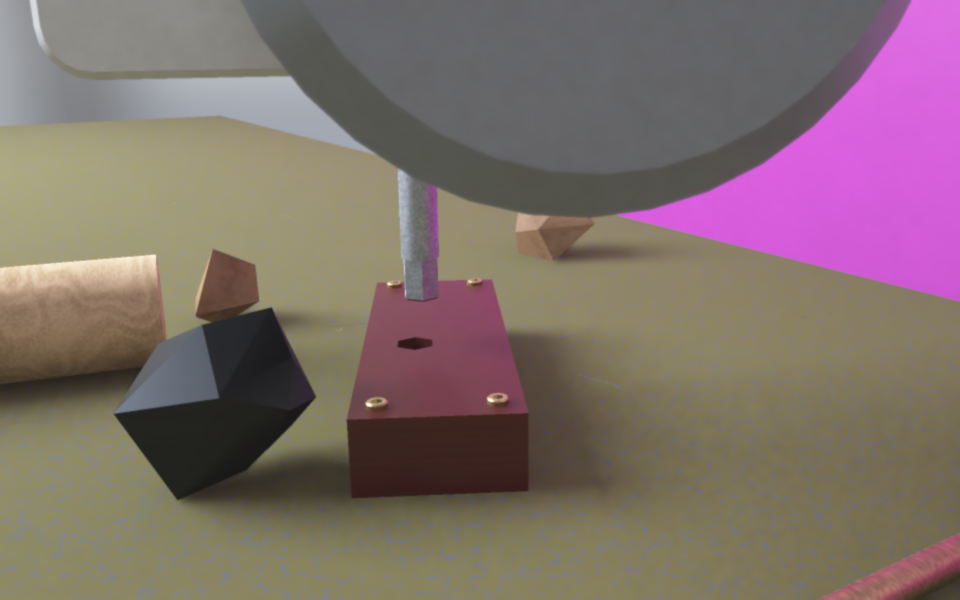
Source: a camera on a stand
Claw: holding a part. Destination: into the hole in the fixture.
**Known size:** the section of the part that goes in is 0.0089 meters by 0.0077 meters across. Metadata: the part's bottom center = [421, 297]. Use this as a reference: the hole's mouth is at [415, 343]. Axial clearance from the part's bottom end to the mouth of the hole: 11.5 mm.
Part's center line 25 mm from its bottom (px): [418, 192]
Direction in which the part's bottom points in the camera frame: [0.02, 0.96, 0.28]
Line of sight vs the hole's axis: 71°
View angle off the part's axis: 74°
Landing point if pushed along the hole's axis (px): [423, 343]
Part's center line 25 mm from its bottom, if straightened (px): [418, 192]

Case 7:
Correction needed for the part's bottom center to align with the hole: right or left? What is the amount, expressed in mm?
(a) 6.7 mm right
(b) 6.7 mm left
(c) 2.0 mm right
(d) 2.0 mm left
d

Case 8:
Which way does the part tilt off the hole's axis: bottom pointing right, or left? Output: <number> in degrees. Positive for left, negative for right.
0
